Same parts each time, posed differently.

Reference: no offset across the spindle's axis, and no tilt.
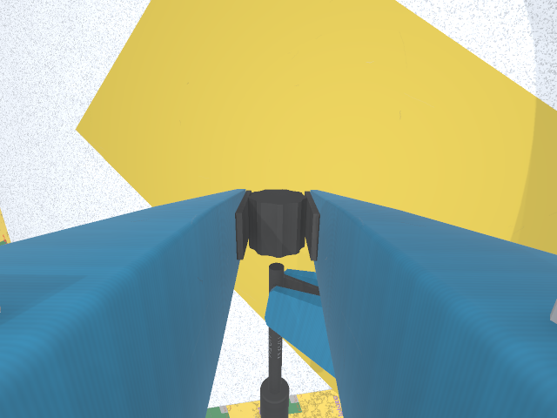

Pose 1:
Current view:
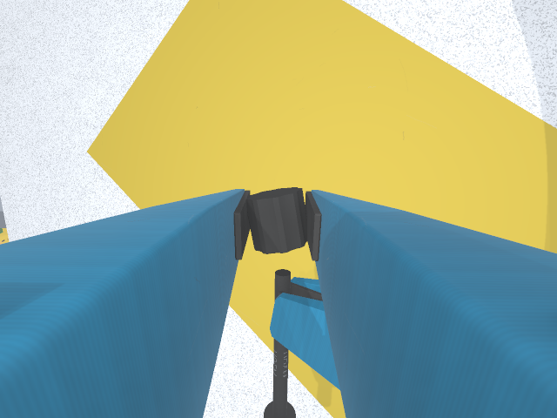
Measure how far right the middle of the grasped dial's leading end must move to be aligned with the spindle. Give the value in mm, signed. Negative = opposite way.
+0.5
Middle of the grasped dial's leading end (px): (282,243)
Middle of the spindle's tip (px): (282,272)
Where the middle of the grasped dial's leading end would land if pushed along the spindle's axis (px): (281,269)

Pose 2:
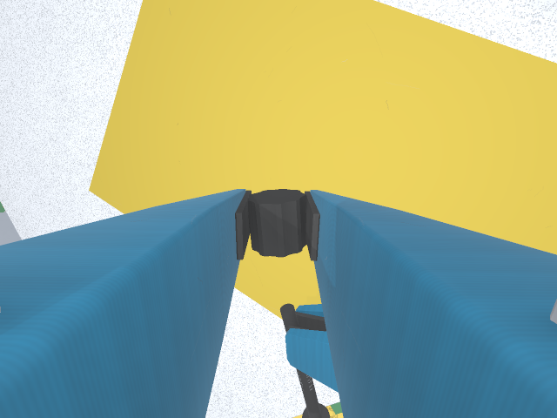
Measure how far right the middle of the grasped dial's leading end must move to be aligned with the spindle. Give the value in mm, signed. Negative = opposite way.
-3.5
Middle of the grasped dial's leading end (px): (279,244)
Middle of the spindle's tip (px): (287,308)
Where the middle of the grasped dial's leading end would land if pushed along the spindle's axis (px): (294,305)

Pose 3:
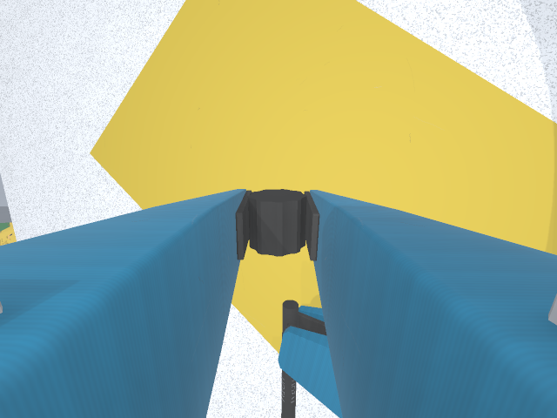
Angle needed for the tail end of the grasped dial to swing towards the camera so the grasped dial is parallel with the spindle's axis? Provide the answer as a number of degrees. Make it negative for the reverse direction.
-1.9
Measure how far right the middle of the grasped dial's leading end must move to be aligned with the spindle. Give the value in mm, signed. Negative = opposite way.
+5.4
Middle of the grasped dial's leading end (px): (277,244)
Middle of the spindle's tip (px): (290,304)
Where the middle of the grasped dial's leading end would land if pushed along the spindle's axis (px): (277,294)

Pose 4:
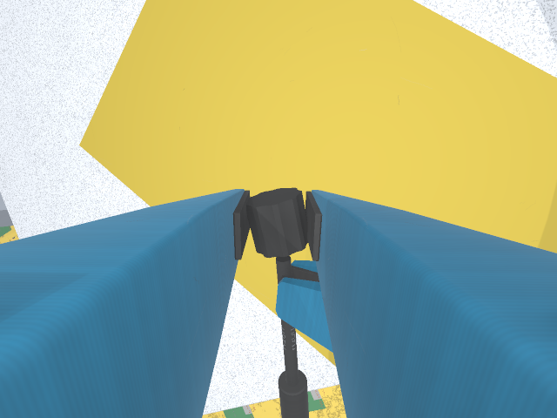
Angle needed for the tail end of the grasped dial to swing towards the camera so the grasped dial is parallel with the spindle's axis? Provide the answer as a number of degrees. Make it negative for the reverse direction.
-0.1
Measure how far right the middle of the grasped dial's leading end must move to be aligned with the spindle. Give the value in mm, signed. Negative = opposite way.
-0.4
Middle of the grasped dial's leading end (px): (283,244)
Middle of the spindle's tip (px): (283,258)
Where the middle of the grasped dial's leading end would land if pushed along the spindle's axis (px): (284,259)

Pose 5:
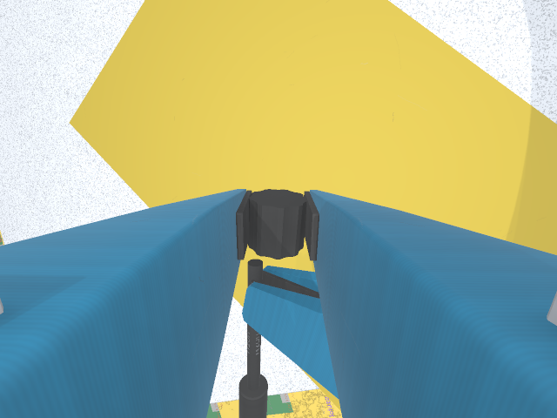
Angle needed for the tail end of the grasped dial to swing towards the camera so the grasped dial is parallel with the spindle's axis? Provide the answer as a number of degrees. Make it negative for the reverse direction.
-3.0
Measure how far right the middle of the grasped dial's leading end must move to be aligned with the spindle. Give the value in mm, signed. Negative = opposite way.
-7.9
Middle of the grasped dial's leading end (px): (275,245)
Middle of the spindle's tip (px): (255,262)
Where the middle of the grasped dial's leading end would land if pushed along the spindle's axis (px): (275,263)

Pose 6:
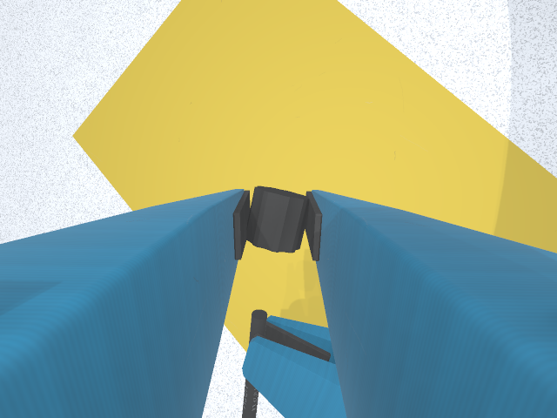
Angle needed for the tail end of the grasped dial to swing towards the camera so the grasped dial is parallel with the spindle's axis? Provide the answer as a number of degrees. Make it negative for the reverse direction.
+4.5
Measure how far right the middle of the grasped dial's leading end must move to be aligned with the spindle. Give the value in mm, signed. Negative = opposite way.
-1.9
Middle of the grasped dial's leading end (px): (272,242)
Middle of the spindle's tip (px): (259,314)
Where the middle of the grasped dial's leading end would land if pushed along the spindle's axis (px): (265,306)

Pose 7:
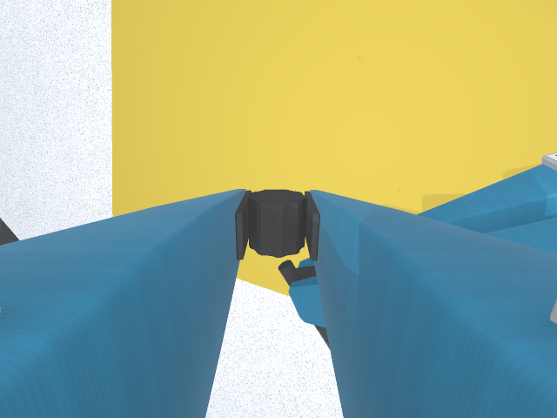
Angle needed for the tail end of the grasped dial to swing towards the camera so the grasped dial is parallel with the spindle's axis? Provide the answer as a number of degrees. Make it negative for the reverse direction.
-10.0
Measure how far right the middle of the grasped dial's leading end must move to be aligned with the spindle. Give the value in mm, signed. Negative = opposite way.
-1.6
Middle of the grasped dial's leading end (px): (276,244)
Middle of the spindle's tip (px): (284,264)
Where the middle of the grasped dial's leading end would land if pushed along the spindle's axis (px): (287,262)
